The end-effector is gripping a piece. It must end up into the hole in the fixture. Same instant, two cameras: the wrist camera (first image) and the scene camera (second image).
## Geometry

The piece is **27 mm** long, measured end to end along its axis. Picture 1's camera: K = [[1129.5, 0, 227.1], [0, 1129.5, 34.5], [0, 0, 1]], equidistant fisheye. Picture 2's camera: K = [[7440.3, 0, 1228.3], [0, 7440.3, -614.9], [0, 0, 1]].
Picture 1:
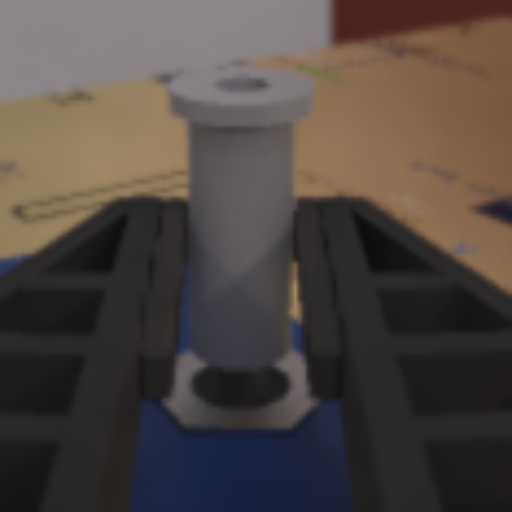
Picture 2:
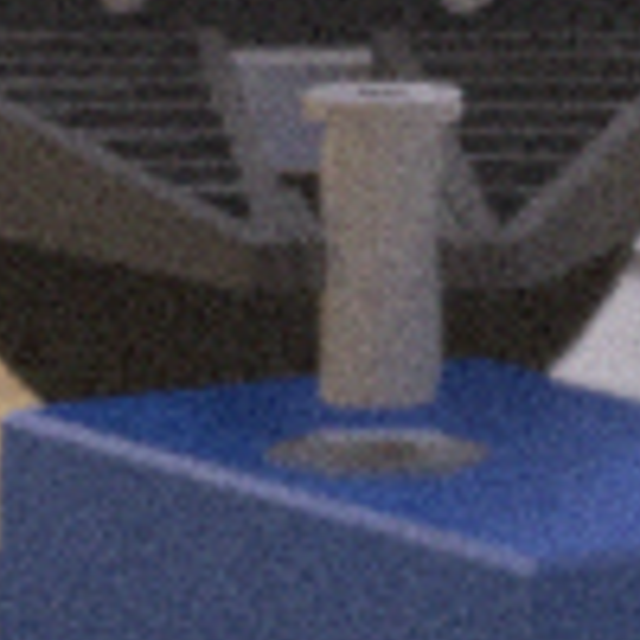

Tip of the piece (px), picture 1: [240, 345]
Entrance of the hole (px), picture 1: [240, 383]
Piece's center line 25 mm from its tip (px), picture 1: [241, 100]
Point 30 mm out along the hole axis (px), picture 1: [240, 94]
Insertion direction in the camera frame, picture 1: [0.00, 0.98, 0.22]
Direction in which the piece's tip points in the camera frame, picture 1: [0.00, 0.98, 0.22]
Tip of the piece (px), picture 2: [378, 397]
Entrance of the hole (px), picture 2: [377, 448]
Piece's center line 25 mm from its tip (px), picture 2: [383, 110]
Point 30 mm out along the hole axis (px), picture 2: [384, 103]
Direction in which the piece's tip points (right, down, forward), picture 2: [-0.02, 1.00, 0.04]
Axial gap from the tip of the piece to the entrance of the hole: 0.0044 m
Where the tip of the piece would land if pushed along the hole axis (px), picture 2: [378, 448]
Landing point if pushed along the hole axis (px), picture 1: [240, 383]
